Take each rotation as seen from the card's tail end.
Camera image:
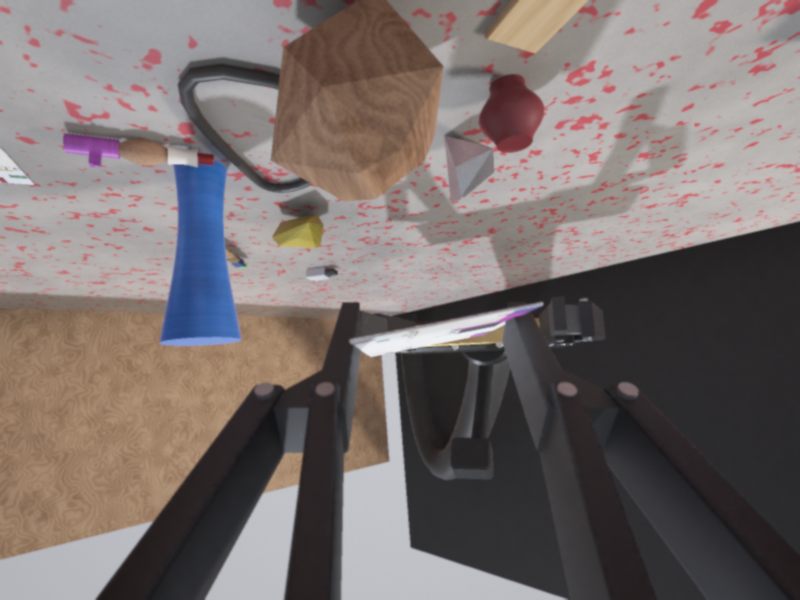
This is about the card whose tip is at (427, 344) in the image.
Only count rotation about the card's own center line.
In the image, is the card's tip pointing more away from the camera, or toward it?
Away
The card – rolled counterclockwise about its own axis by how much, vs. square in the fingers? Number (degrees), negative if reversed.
11
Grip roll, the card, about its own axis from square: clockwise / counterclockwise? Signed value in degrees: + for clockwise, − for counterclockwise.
-11
